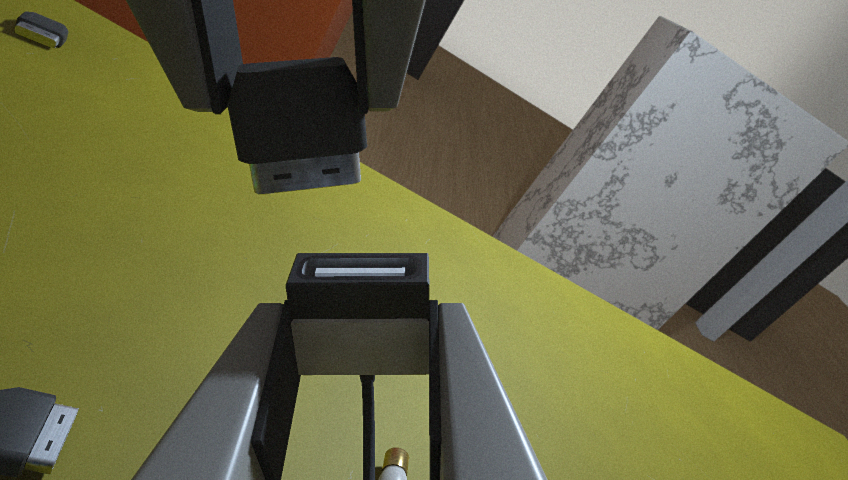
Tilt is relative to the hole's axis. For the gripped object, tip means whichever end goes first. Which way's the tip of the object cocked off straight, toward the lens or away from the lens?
Toward
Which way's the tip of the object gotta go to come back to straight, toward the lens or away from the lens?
Away
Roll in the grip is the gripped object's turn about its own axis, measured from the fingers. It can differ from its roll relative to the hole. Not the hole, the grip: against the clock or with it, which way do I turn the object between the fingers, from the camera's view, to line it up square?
with
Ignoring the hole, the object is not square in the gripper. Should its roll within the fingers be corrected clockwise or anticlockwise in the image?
Clockwise
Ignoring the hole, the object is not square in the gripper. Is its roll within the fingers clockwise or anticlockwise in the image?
Anticlockwise
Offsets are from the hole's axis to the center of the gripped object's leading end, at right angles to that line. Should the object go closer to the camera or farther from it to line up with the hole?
Closer
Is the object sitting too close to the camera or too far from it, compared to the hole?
Too far
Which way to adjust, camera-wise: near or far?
Near.
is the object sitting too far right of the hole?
no
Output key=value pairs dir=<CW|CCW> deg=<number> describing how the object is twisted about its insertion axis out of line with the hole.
dir=CCW deg=13
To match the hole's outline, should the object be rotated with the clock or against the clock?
with
